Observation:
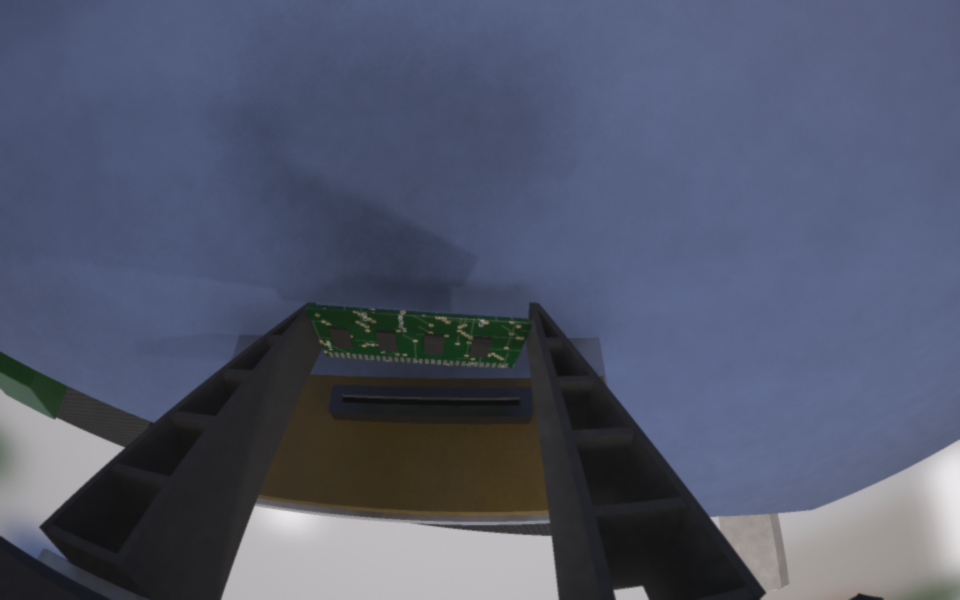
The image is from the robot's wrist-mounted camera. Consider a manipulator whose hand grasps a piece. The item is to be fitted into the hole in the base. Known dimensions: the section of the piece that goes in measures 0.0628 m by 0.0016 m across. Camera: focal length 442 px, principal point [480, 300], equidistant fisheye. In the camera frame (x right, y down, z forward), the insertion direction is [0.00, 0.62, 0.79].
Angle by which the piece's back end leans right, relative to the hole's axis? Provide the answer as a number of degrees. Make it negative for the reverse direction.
4.7

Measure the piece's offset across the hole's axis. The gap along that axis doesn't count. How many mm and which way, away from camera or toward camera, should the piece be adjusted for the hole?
7.9 mm toward the camera.

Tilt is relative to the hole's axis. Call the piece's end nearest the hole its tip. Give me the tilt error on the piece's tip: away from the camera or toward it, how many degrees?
Away from the camera, 7.4°

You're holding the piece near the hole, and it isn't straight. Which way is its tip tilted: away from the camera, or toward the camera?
away

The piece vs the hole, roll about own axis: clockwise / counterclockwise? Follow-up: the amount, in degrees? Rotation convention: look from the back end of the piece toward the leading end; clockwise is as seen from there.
0.0°

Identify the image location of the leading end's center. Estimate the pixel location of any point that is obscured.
[419, 361]

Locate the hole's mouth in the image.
[428, 401]

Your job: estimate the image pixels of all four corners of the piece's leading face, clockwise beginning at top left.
[330, 352], [509, 364], [509, 368], [329, 357]

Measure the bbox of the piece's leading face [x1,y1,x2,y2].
[329, 352, 509, 368]

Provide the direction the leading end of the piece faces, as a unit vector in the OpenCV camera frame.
[-0.11, 0.53, 0.84]

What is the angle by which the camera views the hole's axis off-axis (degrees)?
25.8°

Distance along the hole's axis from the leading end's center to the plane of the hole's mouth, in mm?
14.7 mm

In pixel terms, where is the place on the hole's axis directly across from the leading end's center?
[424, 382]

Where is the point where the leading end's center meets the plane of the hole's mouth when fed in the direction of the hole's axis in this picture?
[423, 382]
